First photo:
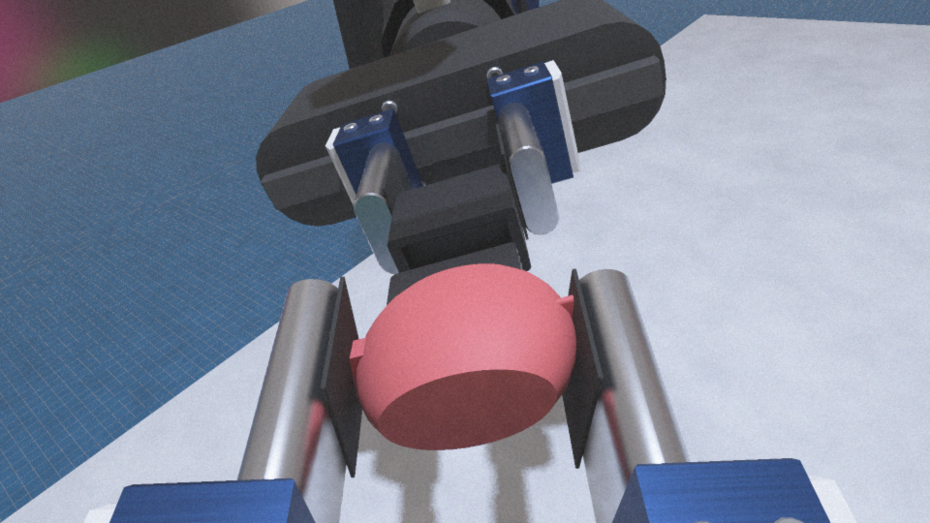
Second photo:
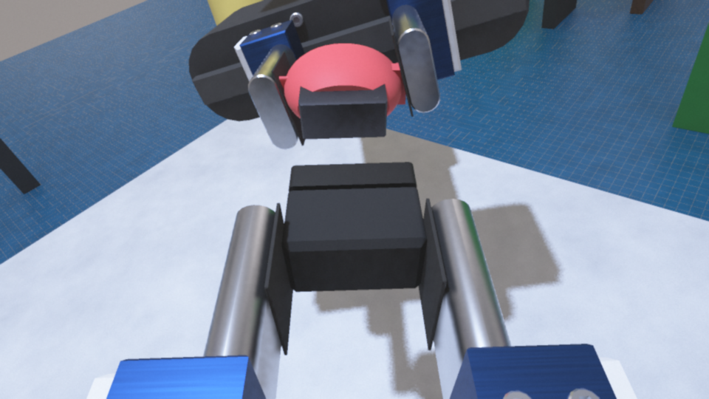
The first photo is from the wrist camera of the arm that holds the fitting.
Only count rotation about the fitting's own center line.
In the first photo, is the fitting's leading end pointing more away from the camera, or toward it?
Away
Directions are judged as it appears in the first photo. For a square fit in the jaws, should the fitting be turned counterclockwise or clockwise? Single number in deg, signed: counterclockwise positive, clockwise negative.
-16
